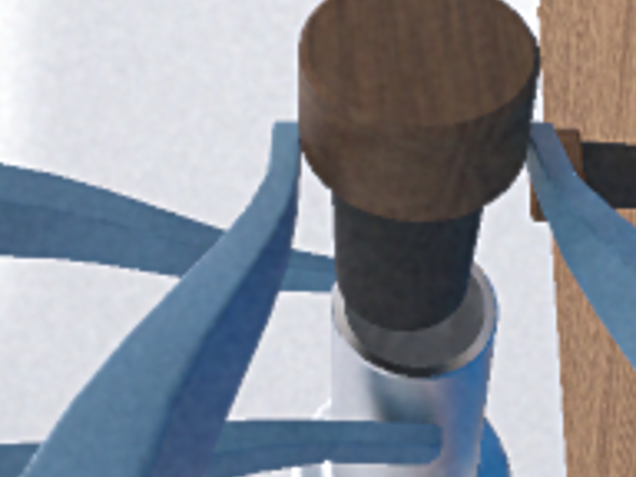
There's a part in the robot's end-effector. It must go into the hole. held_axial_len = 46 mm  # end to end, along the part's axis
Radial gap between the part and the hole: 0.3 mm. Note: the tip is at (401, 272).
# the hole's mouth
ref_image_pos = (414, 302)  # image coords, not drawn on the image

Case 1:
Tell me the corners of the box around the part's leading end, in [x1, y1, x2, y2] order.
[335, 219, 468, 331]
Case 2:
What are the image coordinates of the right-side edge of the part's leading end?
(468, 279)
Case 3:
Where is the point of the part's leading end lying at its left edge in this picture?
(335, 265)
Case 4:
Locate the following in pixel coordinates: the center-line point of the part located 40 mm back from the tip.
(416, 78)
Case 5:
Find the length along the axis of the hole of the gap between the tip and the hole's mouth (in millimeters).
14 mm
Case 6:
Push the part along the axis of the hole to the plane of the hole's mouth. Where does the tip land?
(398, 327)
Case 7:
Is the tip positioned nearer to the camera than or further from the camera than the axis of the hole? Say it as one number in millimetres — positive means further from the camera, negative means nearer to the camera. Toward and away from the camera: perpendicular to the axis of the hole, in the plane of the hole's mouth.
-5
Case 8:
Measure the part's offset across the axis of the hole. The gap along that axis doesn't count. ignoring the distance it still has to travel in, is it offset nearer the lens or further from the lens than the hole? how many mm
nearer the lens, 5 mm
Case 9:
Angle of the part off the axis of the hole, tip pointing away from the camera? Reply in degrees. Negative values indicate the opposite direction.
0.0
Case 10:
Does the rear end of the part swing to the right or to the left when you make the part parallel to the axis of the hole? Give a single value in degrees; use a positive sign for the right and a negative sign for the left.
-0.6
